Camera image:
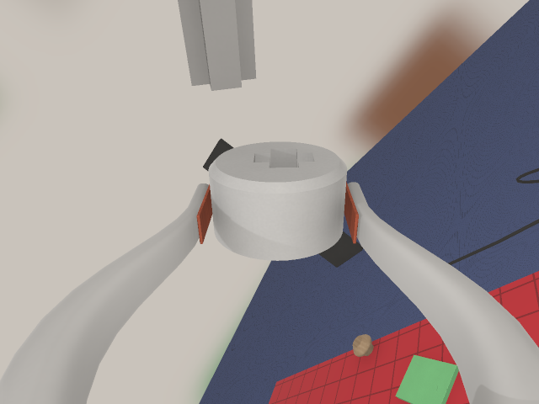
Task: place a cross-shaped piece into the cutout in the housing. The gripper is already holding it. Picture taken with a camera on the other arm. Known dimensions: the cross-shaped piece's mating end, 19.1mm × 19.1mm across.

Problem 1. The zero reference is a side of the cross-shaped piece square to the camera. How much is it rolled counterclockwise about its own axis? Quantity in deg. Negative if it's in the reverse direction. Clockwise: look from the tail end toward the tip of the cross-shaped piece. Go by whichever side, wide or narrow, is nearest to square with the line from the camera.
5

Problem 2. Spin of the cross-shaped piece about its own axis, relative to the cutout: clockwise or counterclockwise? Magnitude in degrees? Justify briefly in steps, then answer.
Across its tip, its midline runs from [190, 80] to [253, 73]
Matched to the cutout, that would run from [191, 77] to [254, 76]
So it's rolled about 14° counterclockwise
So: 14° counterclockwise

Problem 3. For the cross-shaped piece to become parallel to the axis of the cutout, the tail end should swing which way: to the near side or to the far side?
Far side

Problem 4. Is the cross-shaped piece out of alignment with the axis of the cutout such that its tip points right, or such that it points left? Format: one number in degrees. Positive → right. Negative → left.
1

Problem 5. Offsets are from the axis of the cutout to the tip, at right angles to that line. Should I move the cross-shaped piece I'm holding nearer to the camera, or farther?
I should move it nearer.

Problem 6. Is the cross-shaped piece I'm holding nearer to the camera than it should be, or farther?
It's farther than it should be.

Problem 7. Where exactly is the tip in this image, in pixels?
[222, 77]

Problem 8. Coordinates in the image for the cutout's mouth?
[283, 157]

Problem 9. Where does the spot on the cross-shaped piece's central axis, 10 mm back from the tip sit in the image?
[218, 42]

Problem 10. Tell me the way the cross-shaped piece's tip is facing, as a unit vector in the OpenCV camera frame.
[0.03, 0.78, 0.63]

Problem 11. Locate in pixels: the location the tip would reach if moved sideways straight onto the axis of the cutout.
[283, 76]
